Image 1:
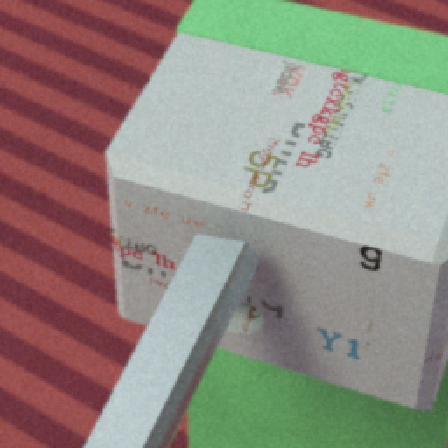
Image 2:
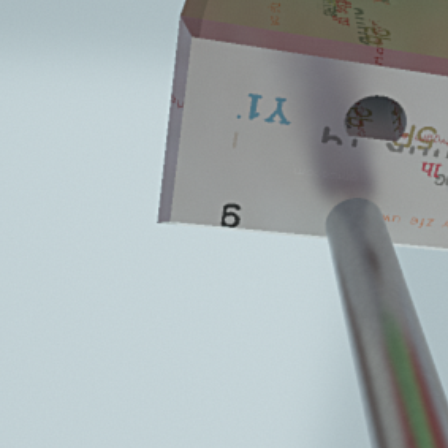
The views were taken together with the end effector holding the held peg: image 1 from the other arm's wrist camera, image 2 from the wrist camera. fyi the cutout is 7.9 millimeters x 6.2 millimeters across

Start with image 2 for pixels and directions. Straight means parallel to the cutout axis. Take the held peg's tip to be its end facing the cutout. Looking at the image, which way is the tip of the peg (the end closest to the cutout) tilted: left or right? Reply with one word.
left

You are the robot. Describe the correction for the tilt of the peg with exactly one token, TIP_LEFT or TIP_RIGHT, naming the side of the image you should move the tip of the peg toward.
TIP_RIGHT

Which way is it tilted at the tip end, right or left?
left

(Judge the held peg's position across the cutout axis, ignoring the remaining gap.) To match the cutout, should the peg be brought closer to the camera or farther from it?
Closer

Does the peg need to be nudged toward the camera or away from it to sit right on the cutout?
Toward it

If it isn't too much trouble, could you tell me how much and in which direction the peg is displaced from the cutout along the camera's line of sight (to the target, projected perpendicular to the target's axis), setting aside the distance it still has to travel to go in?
13 mm away from the camera

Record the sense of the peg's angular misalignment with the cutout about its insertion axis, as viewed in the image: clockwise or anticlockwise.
anticlockwise

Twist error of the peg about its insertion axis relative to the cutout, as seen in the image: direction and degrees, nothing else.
counterclockwise 16°

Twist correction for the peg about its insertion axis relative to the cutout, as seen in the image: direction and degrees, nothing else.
clockwise 16°

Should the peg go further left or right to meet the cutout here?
right

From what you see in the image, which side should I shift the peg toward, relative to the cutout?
The right

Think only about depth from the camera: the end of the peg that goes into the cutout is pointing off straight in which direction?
Away from the camera

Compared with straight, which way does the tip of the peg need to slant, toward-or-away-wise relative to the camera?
Toward the camera
